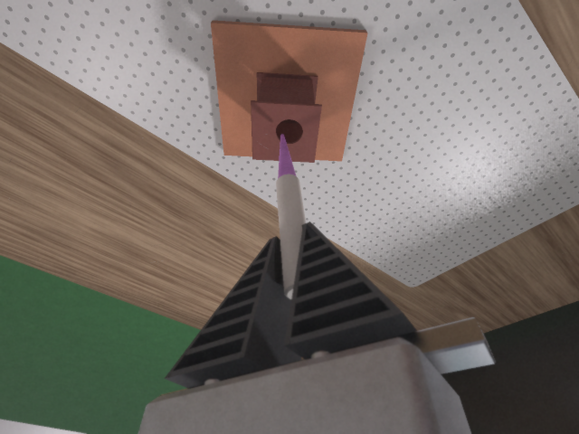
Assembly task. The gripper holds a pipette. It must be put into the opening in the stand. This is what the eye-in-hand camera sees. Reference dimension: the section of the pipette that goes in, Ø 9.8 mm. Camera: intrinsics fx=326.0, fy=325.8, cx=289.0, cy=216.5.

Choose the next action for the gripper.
Swing the pipette's tail end 5.1° to the left and 2.3° nearer to the camera, pivoting on its leading end. Move the pipette 3.9 mm to the right. Then push it straight in.

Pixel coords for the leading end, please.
(282, 135)

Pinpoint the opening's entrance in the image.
(289, 132)

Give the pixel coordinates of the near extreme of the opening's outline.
(289, 119)

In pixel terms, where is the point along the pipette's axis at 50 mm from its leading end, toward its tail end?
(289, 195)

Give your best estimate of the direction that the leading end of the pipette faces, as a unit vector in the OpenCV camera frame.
[-0.08, -0.73, 0.68]

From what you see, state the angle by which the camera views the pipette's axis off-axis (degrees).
33.1°

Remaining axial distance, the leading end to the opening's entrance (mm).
5.7 mm

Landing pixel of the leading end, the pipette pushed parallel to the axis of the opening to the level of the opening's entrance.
(282, 130)

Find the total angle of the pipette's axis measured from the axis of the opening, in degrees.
5.6°
